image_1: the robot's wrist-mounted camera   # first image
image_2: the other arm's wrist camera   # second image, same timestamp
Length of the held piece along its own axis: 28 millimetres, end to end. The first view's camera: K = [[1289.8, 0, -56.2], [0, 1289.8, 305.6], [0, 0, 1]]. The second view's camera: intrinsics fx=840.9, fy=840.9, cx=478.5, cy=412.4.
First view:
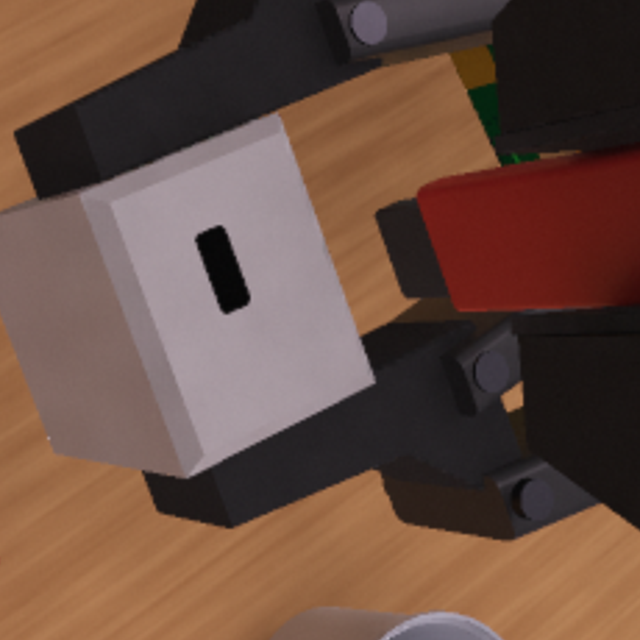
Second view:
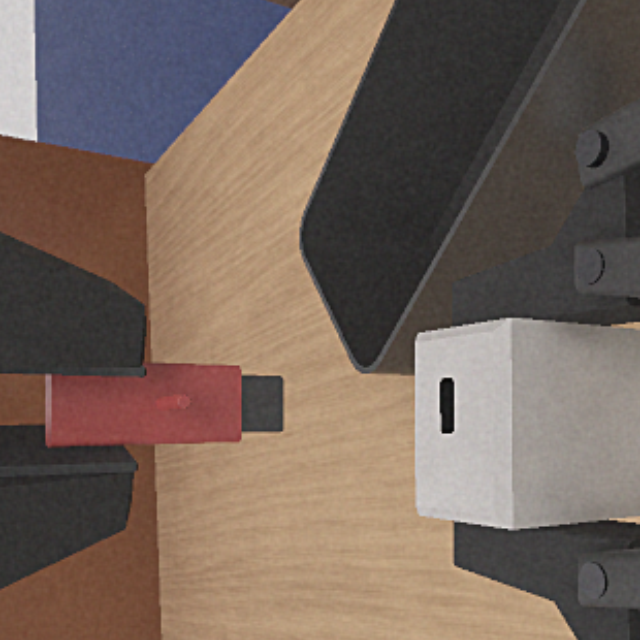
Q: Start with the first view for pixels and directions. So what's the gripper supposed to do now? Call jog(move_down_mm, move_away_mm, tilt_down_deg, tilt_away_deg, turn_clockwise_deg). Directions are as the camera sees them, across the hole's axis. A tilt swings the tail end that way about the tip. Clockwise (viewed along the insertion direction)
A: jog(-0.1, 0.3, 0, 0, 0)
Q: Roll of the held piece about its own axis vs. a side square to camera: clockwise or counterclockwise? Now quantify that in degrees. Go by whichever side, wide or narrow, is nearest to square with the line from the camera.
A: counterclockwise, 16°
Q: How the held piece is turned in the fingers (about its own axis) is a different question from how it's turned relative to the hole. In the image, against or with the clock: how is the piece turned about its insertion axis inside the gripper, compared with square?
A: against the clock
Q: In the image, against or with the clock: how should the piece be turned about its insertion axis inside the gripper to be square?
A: with the clock
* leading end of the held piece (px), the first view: (400, 250)
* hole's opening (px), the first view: (223, 269)
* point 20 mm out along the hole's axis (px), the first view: (350, 254)
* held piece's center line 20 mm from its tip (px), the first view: (609, 227)
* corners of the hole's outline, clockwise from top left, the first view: (192, 235), (223, 222), (253, 302), (222, 316)
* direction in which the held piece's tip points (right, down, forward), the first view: [-0.32, 0.03, 0.95]
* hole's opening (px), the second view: (447, 405)
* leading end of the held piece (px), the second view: (279, 404)
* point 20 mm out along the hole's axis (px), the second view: (326, 404)
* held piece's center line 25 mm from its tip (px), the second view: (72, 403)
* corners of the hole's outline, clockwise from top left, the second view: (440, 378), (453, 377), (454, 433), (440, 433)
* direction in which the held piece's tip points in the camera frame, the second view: [0.80, 0.00, 0.60]
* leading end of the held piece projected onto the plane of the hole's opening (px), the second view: (446, 405)
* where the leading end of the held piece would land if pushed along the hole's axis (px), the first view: (220, 270)
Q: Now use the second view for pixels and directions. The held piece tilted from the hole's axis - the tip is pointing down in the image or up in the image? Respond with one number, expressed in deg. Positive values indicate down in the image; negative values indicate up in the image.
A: 0
